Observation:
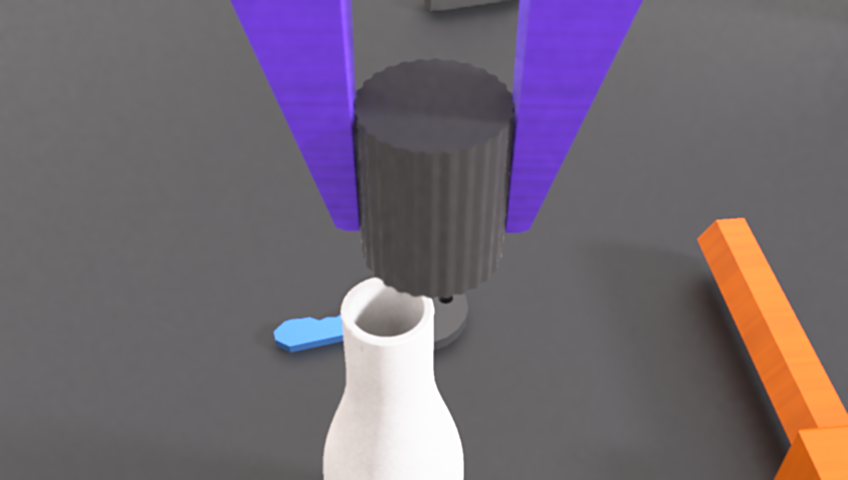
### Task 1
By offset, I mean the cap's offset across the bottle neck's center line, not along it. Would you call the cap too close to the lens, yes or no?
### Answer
No
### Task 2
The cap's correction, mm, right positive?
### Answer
-6.9 mm
